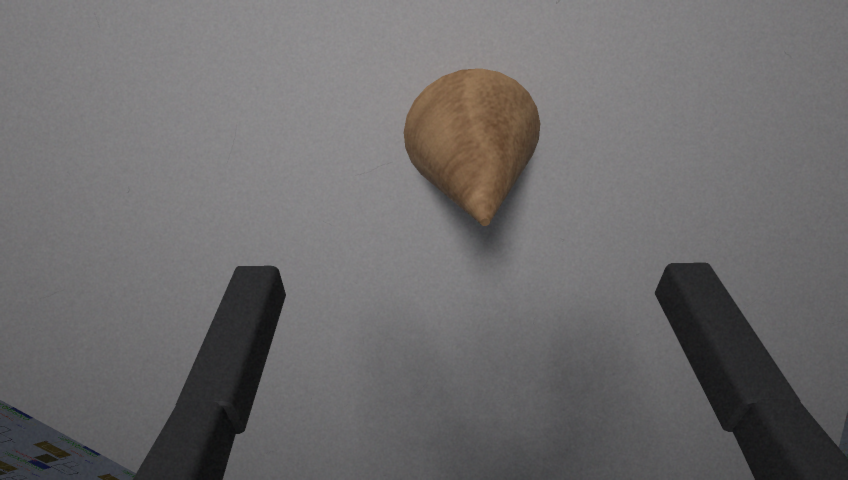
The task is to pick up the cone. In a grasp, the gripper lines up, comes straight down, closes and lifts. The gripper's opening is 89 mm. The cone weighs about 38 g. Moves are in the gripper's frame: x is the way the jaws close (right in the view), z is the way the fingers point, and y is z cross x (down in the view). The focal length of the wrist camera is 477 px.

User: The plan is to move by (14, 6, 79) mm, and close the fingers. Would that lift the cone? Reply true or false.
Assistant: false
